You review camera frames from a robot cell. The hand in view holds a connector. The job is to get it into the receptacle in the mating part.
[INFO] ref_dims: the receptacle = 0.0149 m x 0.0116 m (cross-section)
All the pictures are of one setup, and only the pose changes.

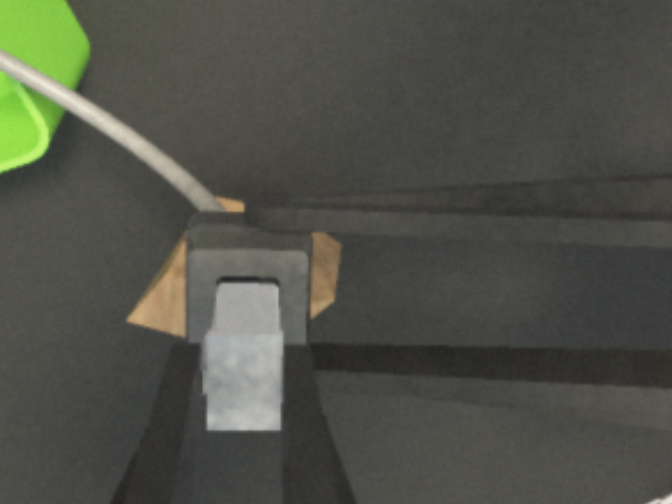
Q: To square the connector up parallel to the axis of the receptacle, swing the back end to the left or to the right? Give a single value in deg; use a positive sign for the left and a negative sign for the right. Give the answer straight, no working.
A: 0

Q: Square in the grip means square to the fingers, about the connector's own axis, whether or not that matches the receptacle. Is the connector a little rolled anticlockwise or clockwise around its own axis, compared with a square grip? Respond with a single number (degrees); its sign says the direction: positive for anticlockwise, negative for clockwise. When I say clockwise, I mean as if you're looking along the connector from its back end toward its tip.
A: 0

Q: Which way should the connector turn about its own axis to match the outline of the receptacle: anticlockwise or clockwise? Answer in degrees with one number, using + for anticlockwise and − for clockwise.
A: 0

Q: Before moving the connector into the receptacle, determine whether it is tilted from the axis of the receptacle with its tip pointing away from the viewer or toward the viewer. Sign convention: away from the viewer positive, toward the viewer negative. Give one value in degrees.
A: 0

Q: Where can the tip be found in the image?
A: (247, 320)

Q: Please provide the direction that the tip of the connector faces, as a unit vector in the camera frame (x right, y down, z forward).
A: [-0.05, -0.23, 0.97]

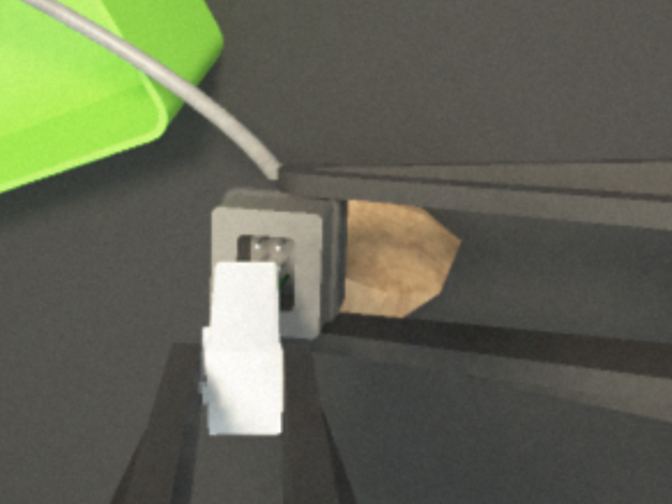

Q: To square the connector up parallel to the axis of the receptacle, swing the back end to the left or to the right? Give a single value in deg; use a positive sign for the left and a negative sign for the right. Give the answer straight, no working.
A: +13

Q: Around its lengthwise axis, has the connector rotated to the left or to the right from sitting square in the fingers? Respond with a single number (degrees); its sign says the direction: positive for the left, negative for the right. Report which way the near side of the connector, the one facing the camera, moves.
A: +2

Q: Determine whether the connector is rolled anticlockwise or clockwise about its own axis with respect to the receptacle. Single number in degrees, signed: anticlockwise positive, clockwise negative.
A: 0

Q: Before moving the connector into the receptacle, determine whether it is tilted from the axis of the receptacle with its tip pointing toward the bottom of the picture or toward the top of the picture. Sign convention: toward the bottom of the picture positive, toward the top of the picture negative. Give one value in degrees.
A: -15

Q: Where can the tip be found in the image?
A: (246, 295)

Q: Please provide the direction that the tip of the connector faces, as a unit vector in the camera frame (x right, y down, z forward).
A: [-0.04, -0.45, 0.89]

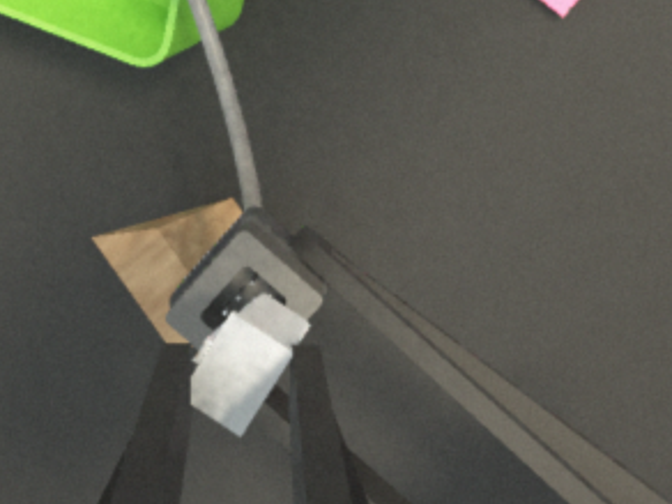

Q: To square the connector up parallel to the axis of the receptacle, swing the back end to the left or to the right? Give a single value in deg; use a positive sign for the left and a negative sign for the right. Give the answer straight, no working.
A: -6

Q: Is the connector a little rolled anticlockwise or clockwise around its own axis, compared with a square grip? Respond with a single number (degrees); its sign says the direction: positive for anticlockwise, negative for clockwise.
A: -31

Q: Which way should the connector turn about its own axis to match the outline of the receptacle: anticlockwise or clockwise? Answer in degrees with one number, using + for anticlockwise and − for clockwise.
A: -10

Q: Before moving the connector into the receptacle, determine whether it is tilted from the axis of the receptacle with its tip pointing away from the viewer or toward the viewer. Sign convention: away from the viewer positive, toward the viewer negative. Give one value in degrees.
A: +3

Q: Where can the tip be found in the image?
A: (266, 339)

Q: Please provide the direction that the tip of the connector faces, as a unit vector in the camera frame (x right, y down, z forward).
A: [0.12, -0.07, 0.99]

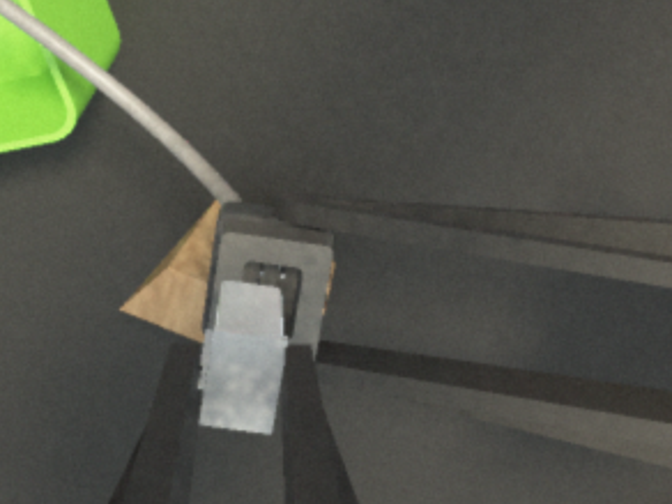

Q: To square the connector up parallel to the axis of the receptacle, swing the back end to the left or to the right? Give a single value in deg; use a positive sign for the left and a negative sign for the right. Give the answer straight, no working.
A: 0

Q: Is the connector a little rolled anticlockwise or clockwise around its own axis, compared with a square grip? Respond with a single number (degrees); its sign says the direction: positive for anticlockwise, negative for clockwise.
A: -8

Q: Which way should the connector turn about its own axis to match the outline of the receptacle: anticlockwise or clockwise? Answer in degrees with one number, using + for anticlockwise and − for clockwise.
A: 0

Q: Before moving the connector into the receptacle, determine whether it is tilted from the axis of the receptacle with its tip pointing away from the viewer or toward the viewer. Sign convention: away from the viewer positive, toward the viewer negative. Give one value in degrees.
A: -2

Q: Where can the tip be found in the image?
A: (246, 320)

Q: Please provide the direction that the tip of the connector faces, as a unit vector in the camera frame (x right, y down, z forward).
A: [-0.05, -0.23, 0.97]

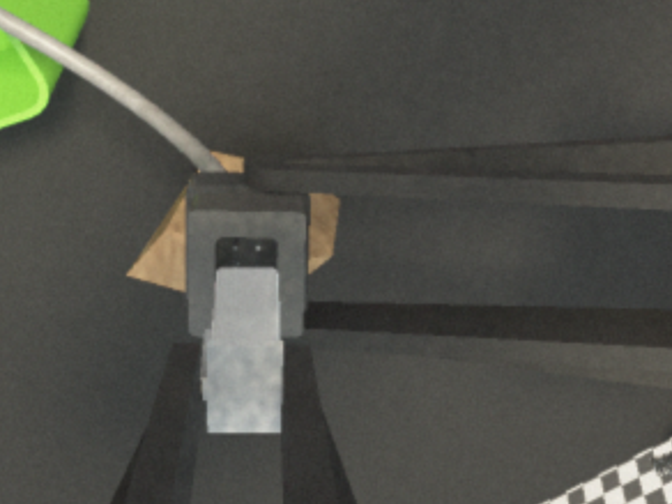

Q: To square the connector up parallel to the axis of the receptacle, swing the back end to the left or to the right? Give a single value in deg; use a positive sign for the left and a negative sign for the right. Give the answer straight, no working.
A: 0

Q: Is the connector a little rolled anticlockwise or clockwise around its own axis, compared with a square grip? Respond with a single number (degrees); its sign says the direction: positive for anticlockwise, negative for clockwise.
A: 0

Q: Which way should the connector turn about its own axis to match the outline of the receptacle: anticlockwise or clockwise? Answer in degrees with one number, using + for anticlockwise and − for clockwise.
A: 0

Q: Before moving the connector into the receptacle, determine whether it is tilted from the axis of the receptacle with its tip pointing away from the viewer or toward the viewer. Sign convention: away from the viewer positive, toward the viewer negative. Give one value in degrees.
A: -7

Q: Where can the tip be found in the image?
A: (246, 302)

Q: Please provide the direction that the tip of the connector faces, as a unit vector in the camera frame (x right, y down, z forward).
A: [-0.05, -0.39, 0.92]

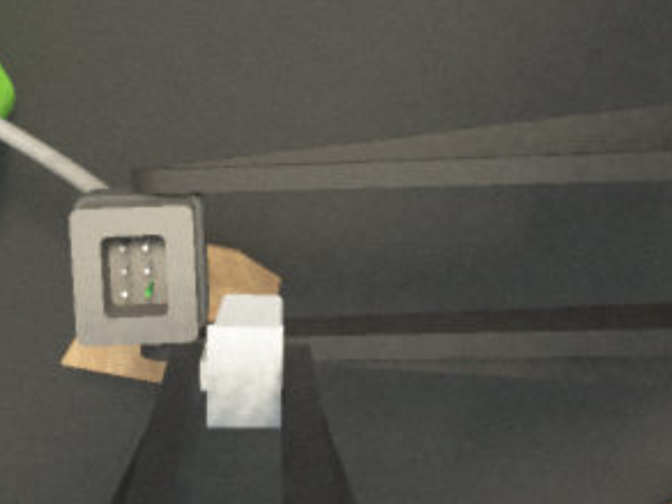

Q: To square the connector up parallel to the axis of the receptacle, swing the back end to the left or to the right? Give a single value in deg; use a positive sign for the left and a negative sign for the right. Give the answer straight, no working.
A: -3

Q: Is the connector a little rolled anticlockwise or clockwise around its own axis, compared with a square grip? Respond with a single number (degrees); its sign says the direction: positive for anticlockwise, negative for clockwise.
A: 0

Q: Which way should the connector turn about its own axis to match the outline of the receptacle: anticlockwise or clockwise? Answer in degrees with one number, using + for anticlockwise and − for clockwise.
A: +3

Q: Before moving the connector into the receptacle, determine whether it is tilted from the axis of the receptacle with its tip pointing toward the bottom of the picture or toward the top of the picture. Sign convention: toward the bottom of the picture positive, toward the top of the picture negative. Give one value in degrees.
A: 0

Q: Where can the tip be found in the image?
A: (251, 333)

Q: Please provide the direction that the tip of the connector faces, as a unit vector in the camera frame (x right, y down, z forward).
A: [-0.02, -0.12, 0.99]

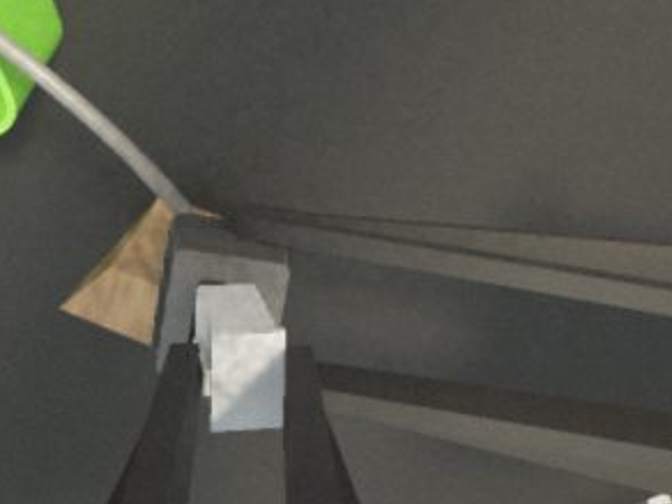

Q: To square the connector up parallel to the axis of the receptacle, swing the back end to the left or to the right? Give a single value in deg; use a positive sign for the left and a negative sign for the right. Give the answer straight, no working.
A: +5

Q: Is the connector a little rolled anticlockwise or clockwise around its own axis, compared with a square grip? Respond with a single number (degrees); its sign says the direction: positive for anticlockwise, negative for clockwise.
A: 0

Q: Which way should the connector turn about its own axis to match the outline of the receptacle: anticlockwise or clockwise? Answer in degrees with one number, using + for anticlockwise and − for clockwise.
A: -9

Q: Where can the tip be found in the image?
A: (226, 321)

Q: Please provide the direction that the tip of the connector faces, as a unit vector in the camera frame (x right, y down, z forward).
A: [-0.20, -0.22, 0.95]

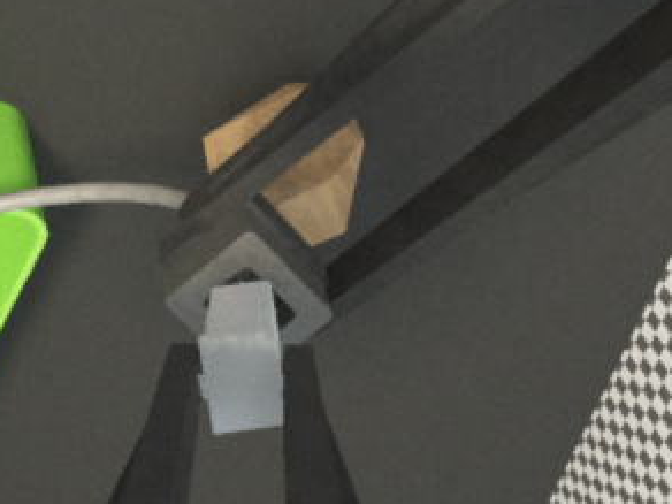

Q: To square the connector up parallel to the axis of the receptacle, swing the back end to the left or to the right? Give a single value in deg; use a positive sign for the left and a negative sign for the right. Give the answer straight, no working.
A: -4

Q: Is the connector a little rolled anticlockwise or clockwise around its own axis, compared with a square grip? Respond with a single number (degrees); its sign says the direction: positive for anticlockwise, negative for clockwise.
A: +9

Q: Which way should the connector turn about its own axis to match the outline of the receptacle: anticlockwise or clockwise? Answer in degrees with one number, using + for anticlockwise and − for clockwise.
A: +33

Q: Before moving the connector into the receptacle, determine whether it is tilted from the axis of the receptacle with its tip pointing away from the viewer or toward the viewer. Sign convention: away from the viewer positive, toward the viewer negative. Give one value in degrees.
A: +10

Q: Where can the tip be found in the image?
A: (245, 320)

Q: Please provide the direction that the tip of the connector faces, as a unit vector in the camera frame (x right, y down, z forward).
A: [-0.05, -0.23, 0.97]
